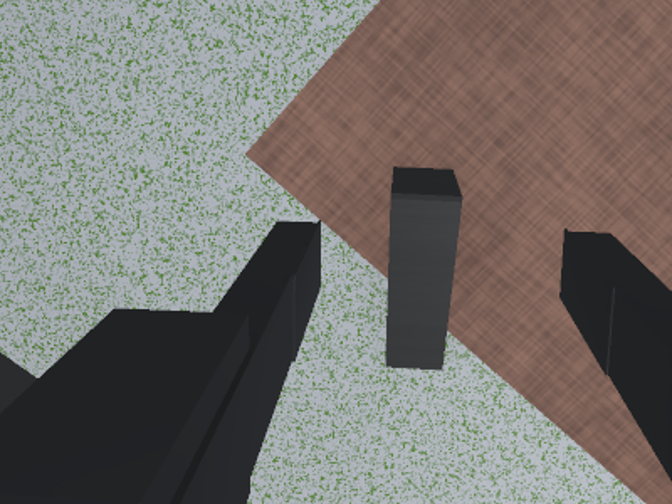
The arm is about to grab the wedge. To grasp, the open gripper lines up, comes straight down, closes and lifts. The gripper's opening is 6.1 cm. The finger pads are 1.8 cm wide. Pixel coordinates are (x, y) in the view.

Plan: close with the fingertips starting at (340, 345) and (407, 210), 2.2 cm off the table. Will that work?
No.
